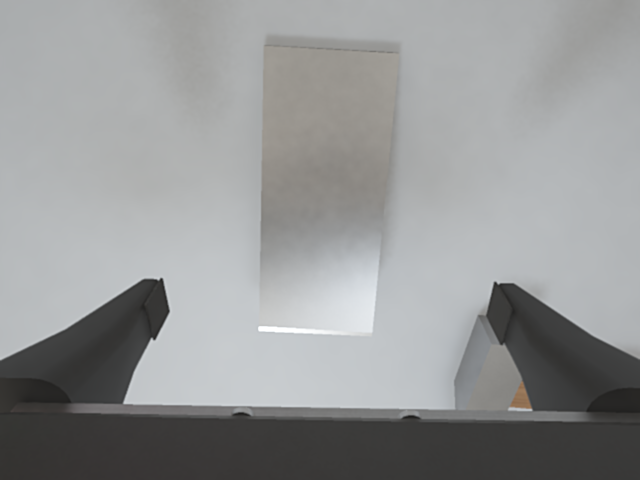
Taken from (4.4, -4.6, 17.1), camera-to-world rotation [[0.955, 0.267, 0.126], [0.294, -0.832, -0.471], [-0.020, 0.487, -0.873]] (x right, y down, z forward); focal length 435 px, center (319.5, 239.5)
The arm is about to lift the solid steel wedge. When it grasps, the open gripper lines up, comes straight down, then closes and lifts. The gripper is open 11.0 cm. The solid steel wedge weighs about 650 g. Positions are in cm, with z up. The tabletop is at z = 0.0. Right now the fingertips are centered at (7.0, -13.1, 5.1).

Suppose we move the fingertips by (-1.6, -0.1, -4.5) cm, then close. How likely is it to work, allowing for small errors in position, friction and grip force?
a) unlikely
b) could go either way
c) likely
c
